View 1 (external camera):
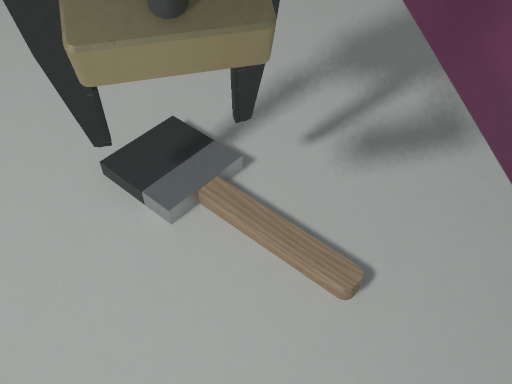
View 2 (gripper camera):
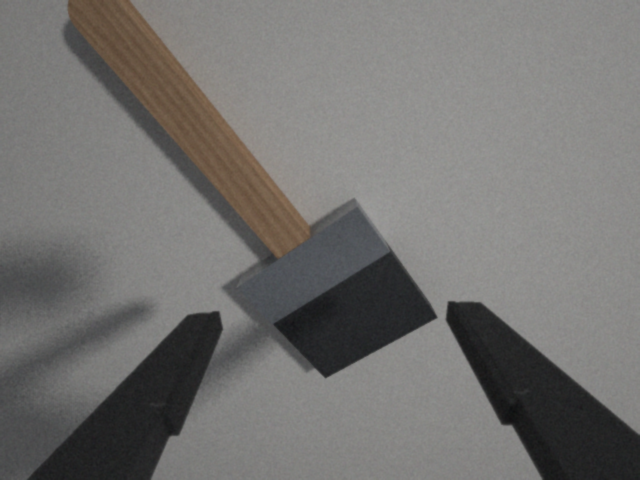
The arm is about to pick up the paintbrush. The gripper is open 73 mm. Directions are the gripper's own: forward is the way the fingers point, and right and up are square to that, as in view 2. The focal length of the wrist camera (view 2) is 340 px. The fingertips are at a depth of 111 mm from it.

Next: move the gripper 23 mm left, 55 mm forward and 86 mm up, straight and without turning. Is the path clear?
No.

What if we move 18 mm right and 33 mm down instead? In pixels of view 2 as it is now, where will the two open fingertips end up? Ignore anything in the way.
(285, 391) and (487, 384)

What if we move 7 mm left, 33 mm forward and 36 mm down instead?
(238, 339) and (397, 333)
